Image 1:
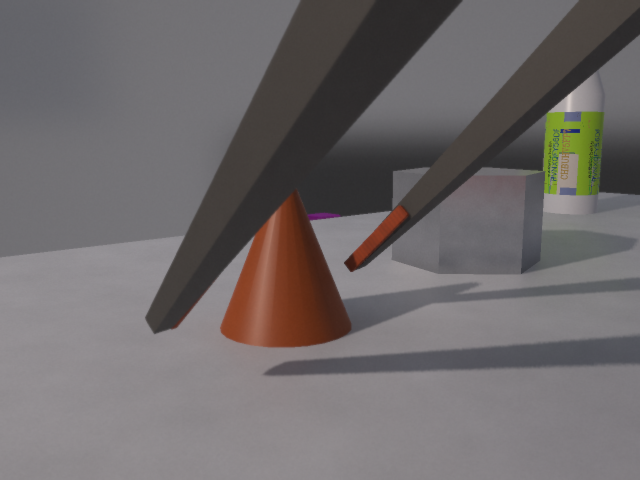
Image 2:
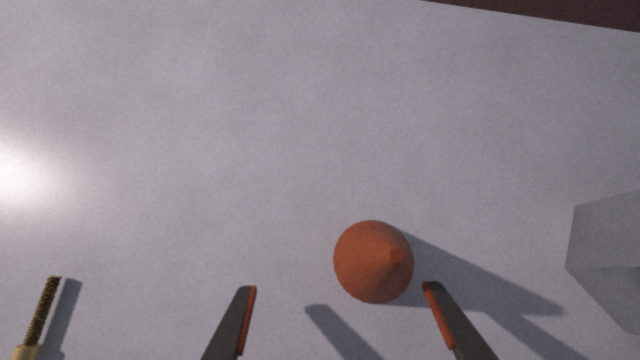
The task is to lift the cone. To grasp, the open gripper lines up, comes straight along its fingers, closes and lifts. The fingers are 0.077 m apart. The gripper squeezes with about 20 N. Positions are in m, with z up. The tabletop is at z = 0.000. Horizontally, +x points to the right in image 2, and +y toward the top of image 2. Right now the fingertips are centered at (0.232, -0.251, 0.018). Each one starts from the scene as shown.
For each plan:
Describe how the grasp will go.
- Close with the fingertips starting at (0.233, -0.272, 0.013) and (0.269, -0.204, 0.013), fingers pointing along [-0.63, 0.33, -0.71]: It's held firmly, and lifts cleanly.
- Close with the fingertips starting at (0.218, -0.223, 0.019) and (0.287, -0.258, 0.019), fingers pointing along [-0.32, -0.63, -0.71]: It's held firmly, and lifts cleanly.
